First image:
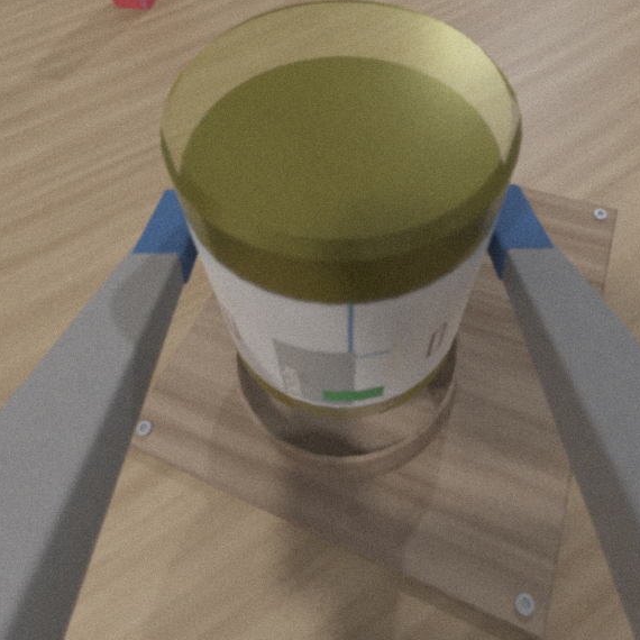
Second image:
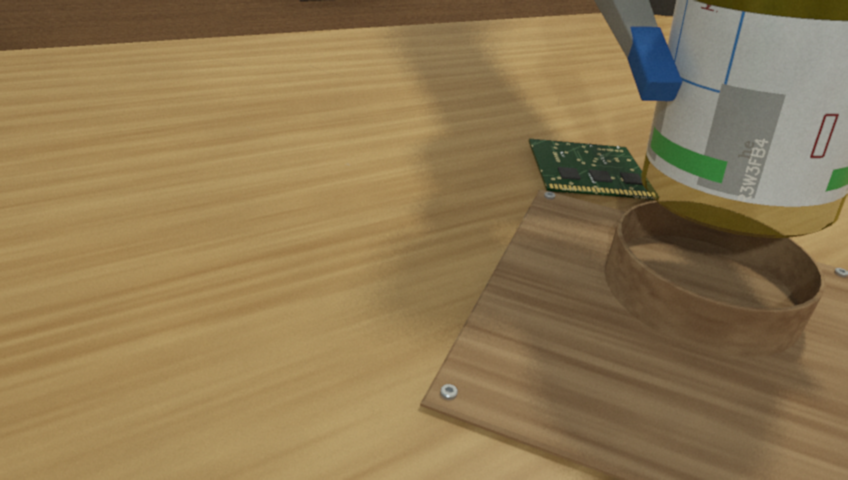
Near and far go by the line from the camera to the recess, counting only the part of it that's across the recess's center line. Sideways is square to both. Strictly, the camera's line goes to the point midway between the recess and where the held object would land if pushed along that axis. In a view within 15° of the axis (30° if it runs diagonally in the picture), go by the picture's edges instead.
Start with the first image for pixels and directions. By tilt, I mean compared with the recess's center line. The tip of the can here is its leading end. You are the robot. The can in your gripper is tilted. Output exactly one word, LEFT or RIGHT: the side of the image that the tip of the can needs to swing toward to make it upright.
RIGHT
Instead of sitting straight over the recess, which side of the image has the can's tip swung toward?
Left
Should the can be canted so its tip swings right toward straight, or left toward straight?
Right
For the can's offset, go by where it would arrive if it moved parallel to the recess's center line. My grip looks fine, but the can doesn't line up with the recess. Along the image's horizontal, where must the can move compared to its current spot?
To the left of it.
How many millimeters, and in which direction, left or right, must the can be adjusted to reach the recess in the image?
1 mm, left
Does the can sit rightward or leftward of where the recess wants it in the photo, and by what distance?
Rightward, 1 mm
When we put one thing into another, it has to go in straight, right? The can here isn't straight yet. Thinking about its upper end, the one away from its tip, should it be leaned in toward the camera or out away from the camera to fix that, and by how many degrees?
Out away from the camera, 3 degrees.
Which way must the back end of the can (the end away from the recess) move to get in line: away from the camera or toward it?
Away from the camera
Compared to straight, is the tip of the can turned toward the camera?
No
